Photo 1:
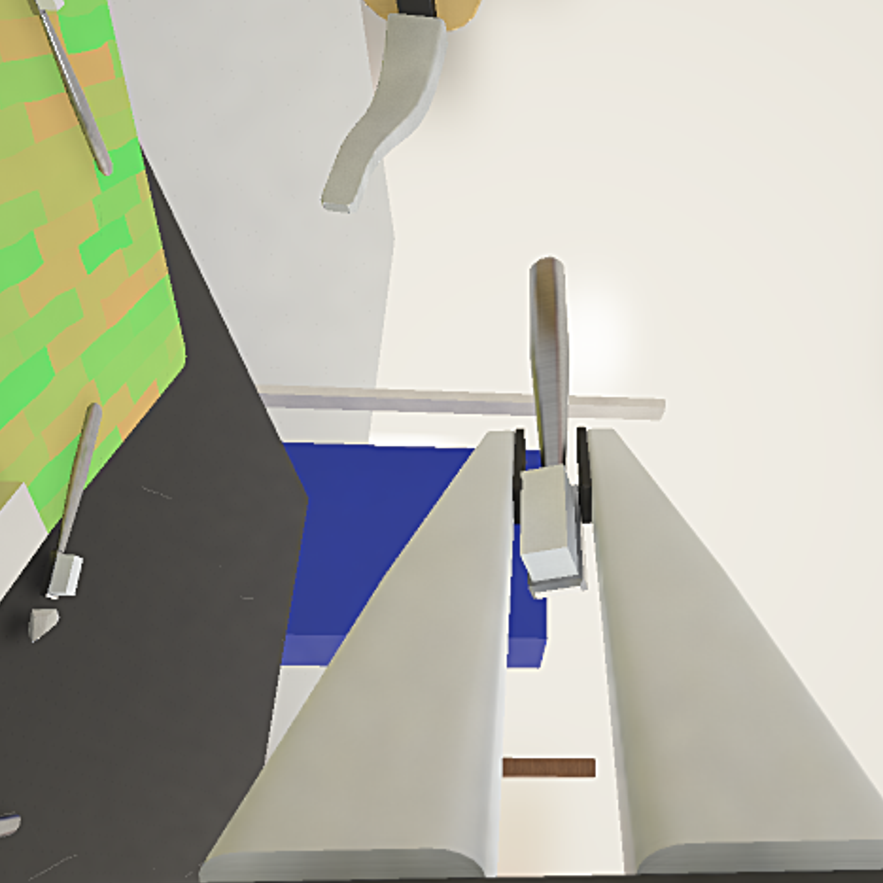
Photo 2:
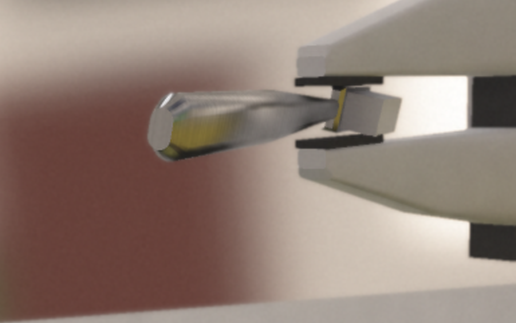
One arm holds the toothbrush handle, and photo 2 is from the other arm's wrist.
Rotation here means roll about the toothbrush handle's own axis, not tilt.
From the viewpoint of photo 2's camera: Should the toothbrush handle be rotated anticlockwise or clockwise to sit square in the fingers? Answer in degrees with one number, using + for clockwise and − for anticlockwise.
-13

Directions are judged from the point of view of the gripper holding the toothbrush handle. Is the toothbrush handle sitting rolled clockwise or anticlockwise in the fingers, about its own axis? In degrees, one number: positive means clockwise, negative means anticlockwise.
-13
